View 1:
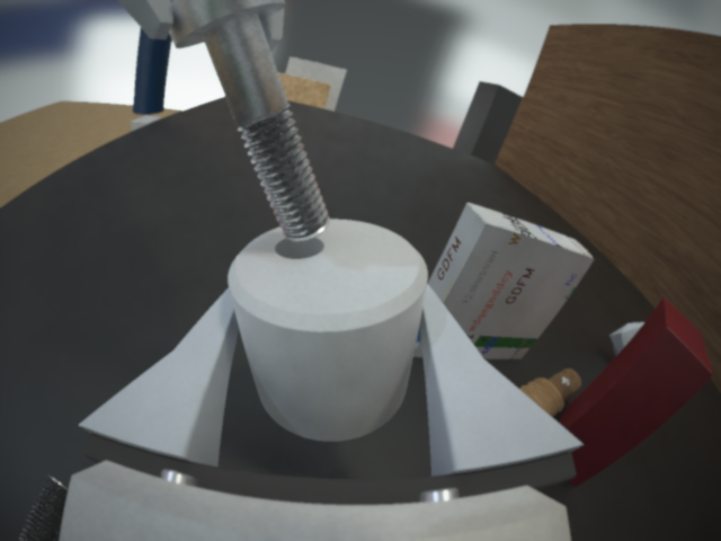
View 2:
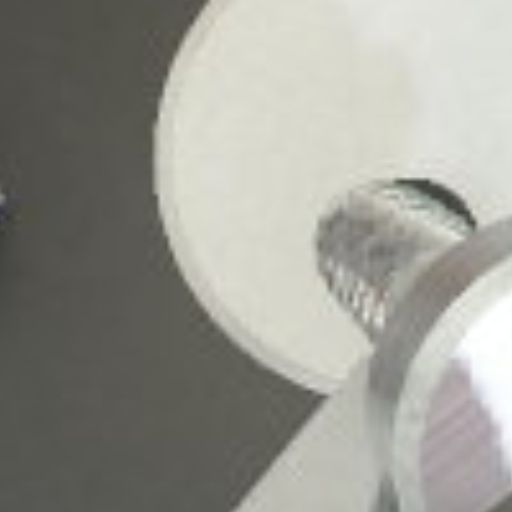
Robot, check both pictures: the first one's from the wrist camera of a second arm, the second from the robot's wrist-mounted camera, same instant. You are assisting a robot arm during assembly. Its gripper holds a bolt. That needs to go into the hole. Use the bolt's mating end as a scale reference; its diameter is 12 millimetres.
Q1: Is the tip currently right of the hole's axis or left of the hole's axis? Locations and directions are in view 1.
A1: Right
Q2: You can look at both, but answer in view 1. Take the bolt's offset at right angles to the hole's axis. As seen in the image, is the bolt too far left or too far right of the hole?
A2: Too far right
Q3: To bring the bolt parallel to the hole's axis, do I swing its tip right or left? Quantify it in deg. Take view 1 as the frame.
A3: Left, 17°
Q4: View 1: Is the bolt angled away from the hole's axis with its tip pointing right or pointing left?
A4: Right
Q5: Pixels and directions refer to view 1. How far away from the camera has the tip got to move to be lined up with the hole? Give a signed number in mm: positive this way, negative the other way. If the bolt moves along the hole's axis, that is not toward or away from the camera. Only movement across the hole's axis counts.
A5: -1.8
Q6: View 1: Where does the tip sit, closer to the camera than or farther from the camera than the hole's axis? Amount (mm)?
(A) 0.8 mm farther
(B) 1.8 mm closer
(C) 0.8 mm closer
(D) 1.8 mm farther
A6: D
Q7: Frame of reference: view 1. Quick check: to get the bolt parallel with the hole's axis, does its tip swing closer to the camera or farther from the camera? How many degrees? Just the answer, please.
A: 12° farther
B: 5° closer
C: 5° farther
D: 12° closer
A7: B
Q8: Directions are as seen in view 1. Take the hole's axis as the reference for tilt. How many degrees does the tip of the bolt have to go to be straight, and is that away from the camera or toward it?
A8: 5°, toward the camera
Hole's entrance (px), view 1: (299, 246)
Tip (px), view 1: (307, 228)
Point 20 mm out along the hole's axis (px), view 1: (294, 166)
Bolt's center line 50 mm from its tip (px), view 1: (229, 24)
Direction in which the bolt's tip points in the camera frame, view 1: [0.25, 0.75, 0.62]
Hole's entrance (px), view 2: (412, 245)
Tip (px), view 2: (378, 245)
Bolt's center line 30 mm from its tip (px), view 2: (466, 323)
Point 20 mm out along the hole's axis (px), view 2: (399, 258)
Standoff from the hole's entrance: 4.0 mm
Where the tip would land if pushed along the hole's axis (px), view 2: (381, 243)
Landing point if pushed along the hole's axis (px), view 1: (308, 242)
